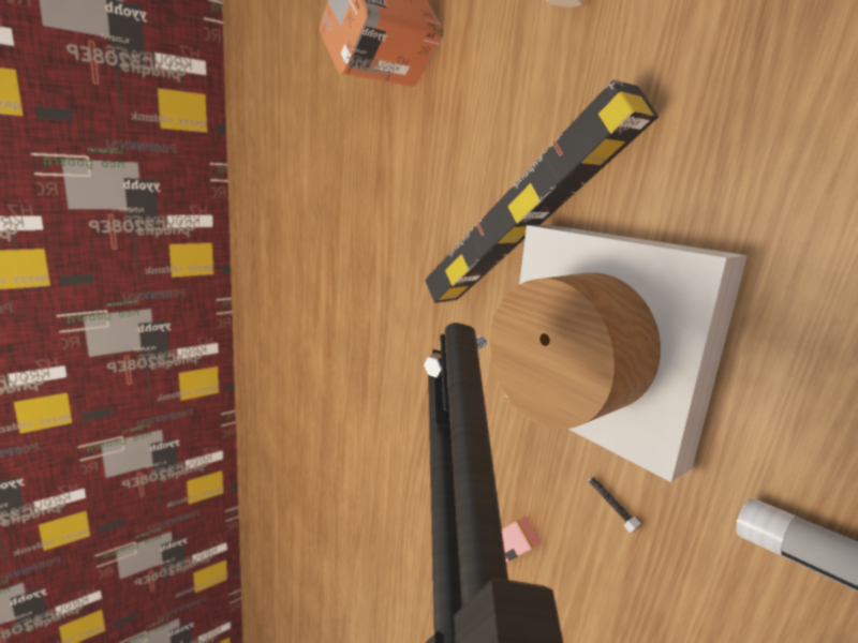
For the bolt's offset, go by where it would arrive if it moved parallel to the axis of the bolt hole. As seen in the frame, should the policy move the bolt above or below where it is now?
Below
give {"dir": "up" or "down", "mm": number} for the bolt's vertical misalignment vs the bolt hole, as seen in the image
{"dir": "up", "mm": 4.3}
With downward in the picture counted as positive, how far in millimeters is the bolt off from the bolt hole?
-4.3 mm
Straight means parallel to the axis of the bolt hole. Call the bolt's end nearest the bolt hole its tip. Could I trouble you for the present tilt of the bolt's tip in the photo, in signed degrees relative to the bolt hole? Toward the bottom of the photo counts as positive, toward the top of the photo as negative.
-10°
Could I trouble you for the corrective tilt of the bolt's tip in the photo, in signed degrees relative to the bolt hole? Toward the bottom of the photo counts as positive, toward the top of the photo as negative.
+10°
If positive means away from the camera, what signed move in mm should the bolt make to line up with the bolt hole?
-1.2 mm
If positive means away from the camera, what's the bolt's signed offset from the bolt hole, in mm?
+1.2 mm
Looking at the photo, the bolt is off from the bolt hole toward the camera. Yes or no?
No
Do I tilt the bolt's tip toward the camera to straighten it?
Yes.
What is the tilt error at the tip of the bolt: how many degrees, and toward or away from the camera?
8° away from the camera
